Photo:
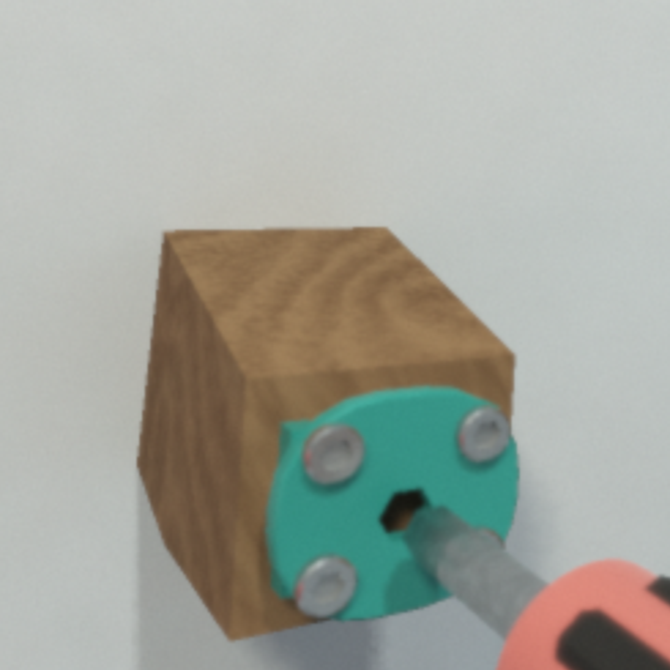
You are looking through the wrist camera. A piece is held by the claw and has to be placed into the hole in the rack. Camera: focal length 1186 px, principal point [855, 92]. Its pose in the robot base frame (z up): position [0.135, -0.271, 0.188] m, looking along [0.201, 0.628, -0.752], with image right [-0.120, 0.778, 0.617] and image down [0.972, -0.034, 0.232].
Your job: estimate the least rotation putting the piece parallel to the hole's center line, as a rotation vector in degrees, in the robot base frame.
[2, -3, 0]
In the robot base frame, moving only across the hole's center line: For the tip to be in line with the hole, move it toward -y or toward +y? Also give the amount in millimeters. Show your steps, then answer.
Move to the right ≈ 0.0 mm, along [0.03, 1.00, -0.01]
Move toward the bottom of the picture ≈ 0.0 mm, along [0.97, -0.03, 0.23]
y: 0.0 × 1.0 + 0.0 × -0.03 = 0.0 mm
Final answer: 0.0 mm
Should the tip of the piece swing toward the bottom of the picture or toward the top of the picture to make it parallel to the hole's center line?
down
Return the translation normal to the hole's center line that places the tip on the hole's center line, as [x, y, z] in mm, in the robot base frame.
[0.0, 0.0, 0.0]
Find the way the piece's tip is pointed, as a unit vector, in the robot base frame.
[0.18, -0.05, -0.98]
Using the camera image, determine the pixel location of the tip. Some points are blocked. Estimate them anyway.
[427, 530]
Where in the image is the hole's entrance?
[406, 514]
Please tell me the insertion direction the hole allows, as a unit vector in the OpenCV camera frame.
[-0.64, 0.00, 0.76]
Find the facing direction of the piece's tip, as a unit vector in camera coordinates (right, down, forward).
[-0.67, -0.06, 0.74]
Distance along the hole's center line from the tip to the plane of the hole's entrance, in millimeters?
6.4 mm
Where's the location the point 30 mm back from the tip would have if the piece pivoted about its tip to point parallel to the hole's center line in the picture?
[546, 623]
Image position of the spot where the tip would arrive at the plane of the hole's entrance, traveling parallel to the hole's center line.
[406, 514]
